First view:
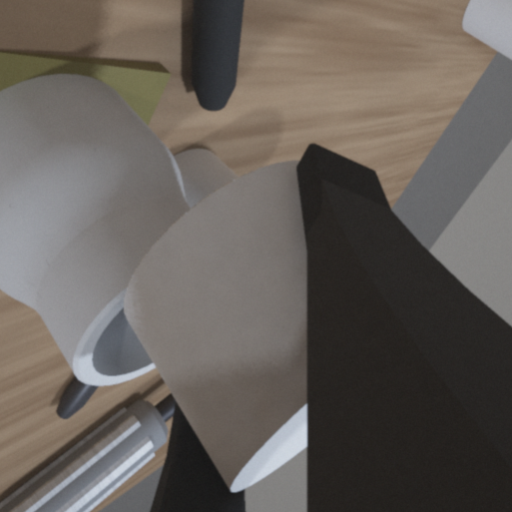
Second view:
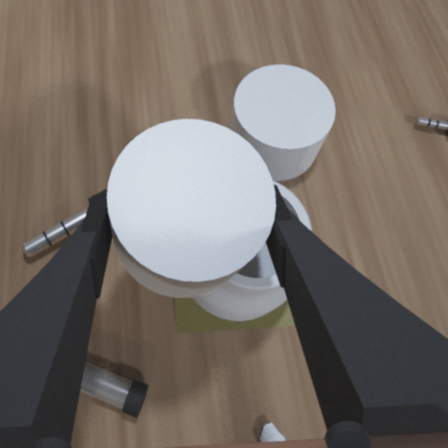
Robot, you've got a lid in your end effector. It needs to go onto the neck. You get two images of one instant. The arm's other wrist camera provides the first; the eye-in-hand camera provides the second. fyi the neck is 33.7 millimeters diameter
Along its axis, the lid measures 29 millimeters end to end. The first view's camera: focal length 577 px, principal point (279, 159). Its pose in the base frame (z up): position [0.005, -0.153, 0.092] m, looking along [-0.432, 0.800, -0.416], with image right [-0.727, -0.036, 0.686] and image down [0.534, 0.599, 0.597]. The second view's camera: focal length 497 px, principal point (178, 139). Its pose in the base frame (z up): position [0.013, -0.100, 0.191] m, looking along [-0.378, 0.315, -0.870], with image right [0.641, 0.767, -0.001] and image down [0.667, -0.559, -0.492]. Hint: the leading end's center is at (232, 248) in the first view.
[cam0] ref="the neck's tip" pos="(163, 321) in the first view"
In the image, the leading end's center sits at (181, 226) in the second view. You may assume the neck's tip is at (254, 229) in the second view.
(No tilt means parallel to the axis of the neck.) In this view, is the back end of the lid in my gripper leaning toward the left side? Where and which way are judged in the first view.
Yes
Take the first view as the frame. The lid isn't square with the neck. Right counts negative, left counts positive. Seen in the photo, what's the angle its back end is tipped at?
3.1°
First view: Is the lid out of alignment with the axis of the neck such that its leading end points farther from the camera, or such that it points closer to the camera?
closer
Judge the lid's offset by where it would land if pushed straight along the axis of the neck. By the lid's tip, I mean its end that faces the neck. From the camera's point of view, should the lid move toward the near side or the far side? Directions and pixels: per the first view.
Toward the far side.
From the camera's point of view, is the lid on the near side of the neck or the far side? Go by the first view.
The near side.
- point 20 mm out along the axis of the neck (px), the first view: (228, 411)
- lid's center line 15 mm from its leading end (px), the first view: (286, 319)
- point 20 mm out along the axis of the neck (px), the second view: (266, 210)
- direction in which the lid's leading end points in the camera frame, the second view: [-0.08, 0.41, 0.91]
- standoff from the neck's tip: 0.4 cm
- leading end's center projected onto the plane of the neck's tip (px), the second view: (181, 229)
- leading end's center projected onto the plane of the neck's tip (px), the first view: (217, 231)
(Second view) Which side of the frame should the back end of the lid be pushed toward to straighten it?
Left
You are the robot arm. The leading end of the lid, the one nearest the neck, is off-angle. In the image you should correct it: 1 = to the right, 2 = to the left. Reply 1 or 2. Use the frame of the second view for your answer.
1
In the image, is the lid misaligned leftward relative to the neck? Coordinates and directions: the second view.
Yes
